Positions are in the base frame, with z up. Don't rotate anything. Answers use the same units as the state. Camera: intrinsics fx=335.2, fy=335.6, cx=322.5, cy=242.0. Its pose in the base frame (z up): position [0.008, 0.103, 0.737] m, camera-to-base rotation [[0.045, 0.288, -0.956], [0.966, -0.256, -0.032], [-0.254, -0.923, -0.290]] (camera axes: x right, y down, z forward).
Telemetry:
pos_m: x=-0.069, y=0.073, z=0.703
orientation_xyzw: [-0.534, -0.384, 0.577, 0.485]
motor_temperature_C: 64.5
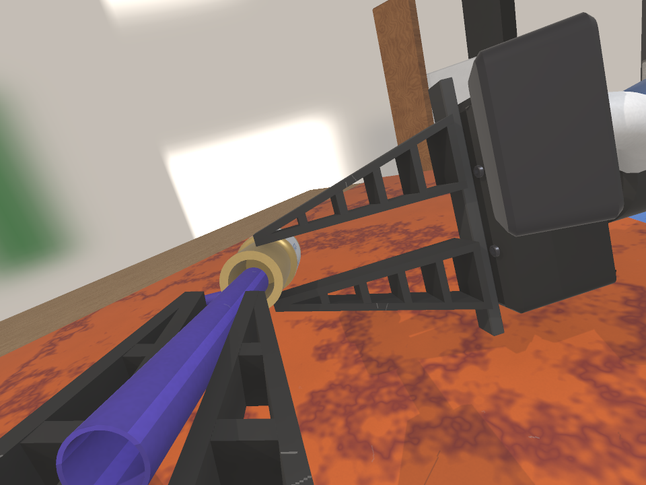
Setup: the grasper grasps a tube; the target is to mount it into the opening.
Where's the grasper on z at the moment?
0.703 m
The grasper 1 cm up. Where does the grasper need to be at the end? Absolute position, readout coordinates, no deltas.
x=-0.069, y=0.073, z=0.713
